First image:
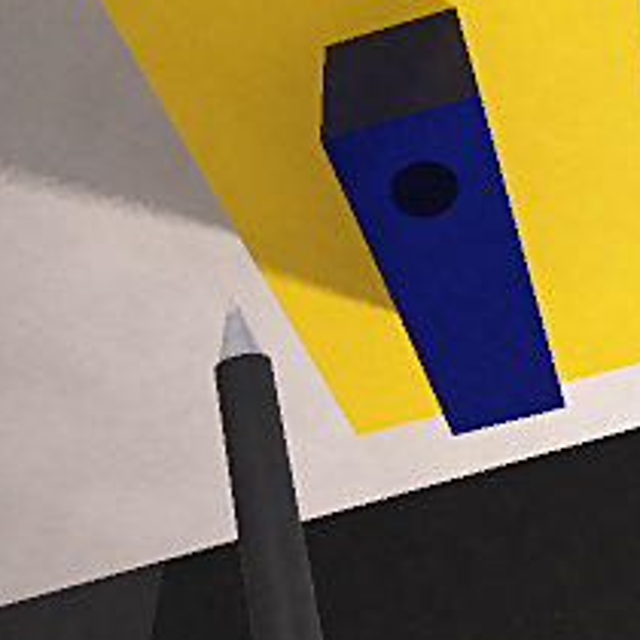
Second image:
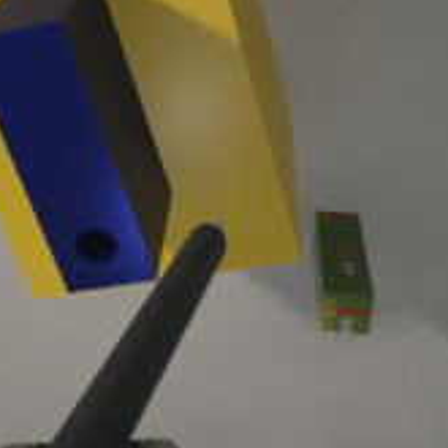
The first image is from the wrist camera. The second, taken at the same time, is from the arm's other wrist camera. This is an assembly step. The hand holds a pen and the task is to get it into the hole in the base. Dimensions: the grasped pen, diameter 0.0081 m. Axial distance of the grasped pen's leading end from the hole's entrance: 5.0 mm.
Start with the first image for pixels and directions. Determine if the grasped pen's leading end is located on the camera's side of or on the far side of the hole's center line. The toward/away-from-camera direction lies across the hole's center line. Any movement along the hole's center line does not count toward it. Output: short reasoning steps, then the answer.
The first image: leading end at x=231, y=298, hole at x=424, y=190
The second image: leading end at x=220, y=221, hole at x=96, y=246
Let g be the gap along the axis, d the offset away from the first image's camera, and s the offset to the right in the first image
s ≈ -27.9 mm
In the first image it looks 12.4 mm out along the axis: 0.58 g + 0.8 d + 0.17 s = 12.4
In the second image it looks -11.7 mm out along the axis: 0.72 g - 0.68 d + 0.11 s = -11.7
Solving: g = 4.9 mm, d = 17.9 mm
Final answer: far side

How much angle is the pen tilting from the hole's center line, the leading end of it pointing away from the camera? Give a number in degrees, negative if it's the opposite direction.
-19

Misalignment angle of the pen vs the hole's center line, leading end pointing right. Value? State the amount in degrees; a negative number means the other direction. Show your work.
Leading end at x=231, y=298
30 mm back along its center line: x=264, y=493
If it were straight, that would be at x=203, y=467
The difference has a component of 54.4 px right
At about 8.13 px/mm, that's 54.4 / 8.13 = 6.7 mm
Its back end leans asin(6.7 / 30) = 13° that way, so its leading end points left
Final answer: -13
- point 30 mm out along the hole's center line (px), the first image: x=444, y=336
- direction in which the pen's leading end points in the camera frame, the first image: [-0.28, -0.83, 0.48]
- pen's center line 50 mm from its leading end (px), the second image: x=142, y=354
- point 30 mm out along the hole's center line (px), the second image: x=61, y=364
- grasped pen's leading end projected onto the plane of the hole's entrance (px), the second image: x=222, y=204
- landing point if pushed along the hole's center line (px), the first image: x=235, y=276
